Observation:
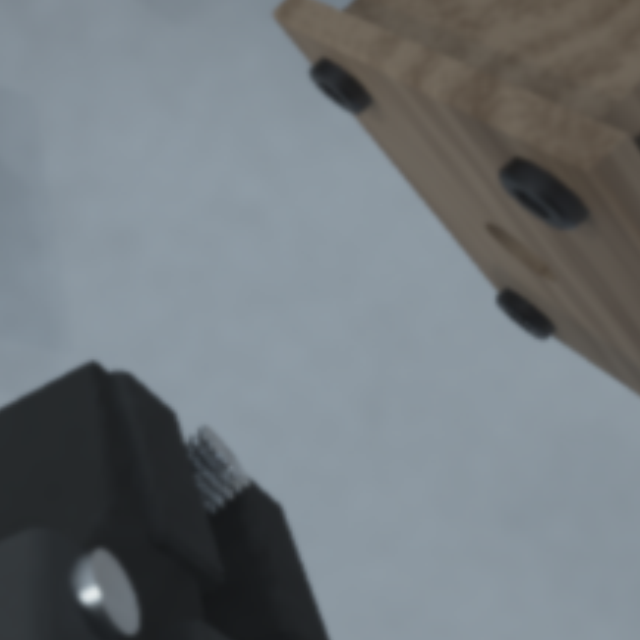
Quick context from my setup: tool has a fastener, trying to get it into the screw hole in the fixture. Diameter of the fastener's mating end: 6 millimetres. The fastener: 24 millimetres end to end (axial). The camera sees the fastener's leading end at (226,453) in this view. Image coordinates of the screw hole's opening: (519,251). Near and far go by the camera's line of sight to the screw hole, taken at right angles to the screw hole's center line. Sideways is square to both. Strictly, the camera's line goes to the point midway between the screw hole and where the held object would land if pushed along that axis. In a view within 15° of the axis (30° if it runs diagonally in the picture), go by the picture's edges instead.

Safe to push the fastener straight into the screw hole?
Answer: No. Swing the fastener's rear end 5.7 degrees toward the bottom of the picture and 4.0 degrees toward the viewer, pivoting on its tip. Move the fastener 4 mm toward the bottom of the picture and 5 mm toward the viewer. Then guide it straight in.

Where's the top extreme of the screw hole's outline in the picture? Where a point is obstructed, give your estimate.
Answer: (484,223)

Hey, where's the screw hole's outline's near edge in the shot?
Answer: (526,246)

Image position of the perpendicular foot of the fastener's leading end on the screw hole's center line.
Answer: (261,497)

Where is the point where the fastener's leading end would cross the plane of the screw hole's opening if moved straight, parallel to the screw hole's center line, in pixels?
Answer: (467,223)
